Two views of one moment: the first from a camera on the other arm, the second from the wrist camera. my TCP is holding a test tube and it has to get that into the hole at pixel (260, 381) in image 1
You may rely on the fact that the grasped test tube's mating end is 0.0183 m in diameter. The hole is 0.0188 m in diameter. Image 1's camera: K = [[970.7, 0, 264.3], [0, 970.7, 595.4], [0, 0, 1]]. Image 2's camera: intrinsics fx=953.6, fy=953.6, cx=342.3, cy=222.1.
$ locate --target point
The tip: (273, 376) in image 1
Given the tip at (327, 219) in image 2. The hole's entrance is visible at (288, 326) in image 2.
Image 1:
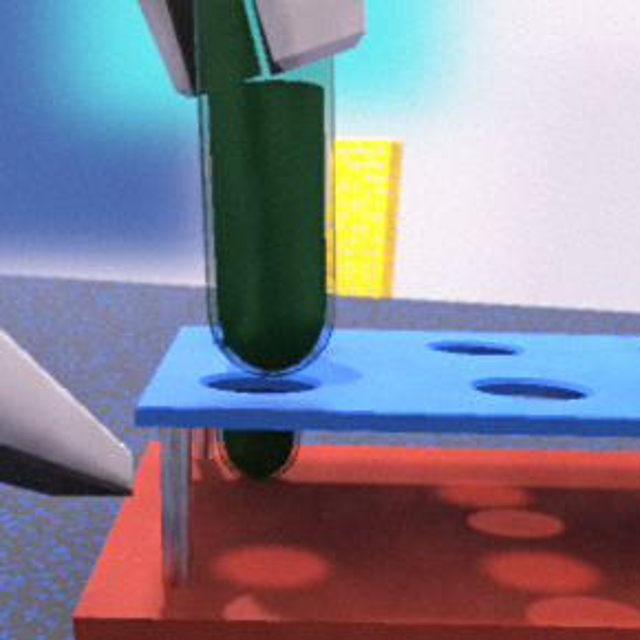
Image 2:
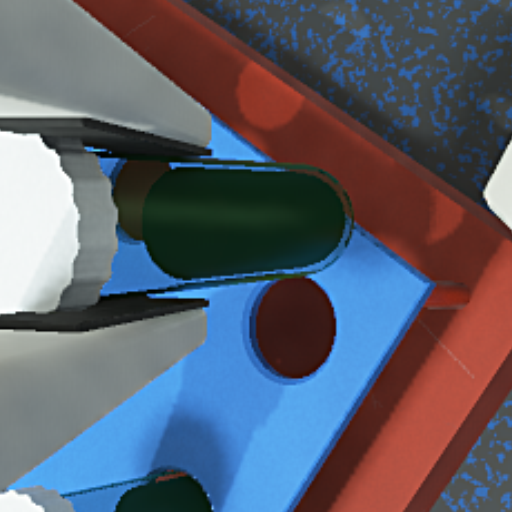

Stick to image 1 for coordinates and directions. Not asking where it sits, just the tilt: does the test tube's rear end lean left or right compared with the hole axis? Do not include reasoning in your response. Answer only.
Left
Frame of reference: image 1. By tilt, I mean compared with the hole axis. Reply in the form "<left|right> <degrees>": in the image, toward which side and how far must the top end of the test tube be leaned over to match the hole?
right 3
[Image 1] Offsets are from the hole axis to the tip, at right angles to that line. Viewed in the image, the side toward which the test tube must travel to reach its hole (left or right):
Left
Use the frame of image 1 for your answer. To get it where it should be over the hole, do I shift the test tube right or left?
left
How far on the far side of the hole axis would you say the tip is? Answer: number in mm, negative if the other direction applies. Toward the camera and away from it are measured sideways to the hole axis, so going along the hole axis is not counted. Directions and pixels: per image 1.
-21.1
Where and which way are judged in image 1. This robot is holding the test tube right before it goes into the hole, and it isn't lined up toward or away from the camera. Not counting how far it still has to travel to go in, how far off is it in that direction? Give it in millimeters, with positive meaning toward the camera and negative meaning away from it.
+21.1 mm
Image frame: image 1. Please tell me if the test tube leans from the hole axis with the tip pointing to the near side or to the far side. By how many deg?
Near side, 5°
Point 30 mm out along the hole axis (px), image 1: (264, 186)
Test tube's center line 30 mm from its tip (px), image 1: (267, 149)
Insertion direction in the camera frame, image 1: [-0.02, 0.92, 0.38]
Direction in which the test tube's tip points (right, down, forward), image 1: [0.03, 0.95, 0.30]
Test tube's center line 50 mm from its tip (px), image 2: (115, 225)
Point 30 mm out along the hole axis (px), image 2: (177, 328)
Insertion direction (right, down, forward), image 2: [0.51, 0.08, 0.86]
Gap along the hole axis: 4.6 mm
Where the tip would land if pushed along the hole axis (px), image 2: (340, 221)
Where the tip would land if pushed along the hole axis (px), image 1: (272, 408)
